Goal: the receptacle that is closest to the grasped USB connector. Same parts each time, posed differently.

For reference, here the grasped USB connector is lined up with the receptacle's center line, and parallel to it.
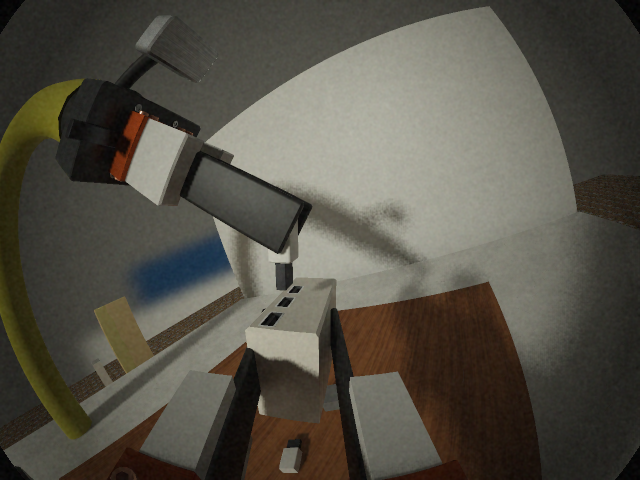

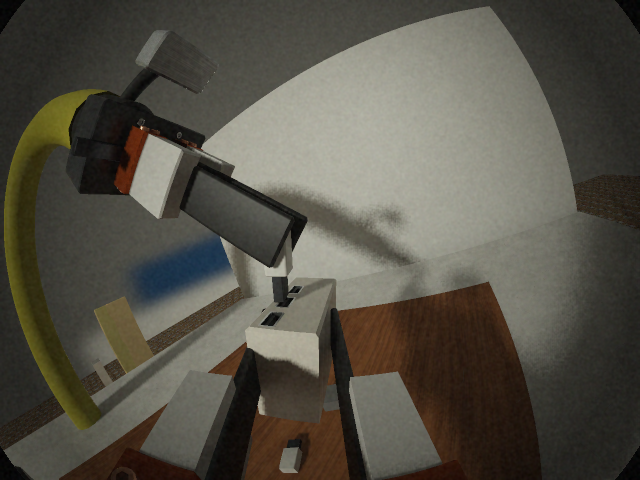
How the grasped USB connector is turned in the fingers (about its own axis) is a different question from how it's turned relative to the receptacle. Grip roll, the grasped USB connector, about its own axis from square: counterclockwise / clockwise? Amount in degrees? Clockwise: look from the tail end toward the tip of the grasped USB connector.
Counterclockwise, 9°

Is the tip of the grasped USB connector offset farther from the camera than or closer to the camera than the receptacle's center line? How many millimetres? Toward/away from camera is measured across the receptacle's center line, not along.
Farther, 1.9 mm
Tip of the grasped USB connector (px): (281, 297)
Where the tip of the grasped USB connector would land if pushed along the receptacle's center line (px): (281, 300)
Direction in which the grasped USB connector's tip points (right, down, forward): [0.04, 0.99, 0.13]

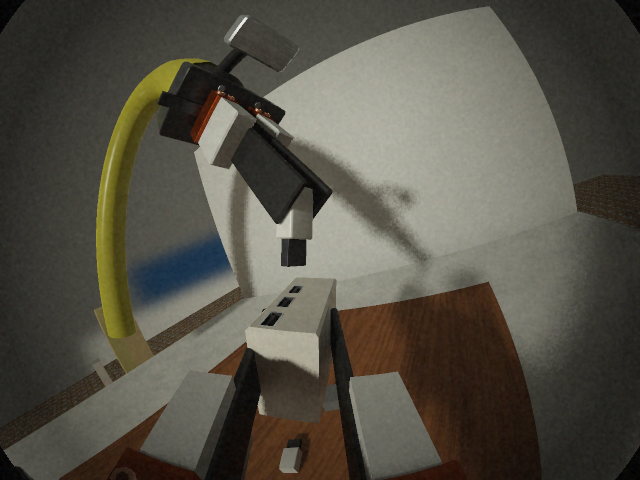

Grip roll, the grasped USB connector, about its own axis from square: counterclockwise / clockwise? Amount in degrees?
Clockwise, 1°

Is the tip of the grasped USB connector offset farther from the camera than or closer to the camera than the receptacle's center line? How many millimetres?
Farther, 2.1 mm
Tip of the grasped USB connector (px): (293, 265)
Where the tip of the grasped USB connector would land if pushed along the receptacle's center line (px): (294, 300)
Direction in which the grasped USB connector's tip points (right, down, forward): [-0.03, 1.00, -0.03]

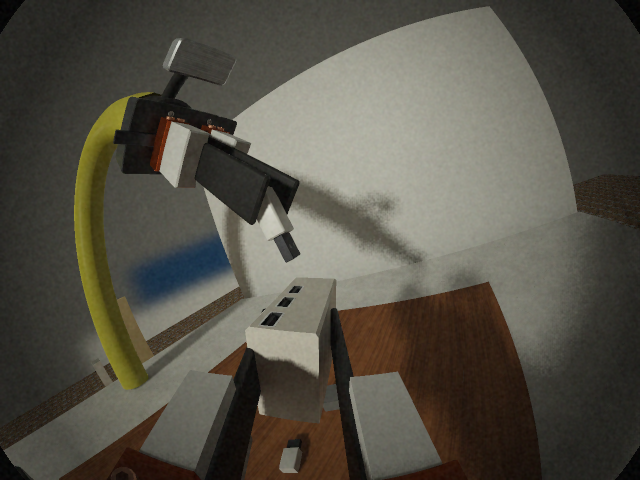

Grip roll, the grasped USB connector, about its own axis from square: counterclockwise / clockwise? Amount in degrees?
Counterclockwise, 20°

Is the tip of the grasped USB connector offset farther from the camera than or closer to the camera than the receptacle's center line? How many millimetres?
Farther, 5.1 mm
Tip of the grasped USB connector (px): (293, 258)
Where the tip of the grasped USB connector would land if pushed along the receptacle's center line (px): (294, 297)
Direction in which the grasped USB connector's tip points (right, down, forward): [0.46, 0.89, 0.02]
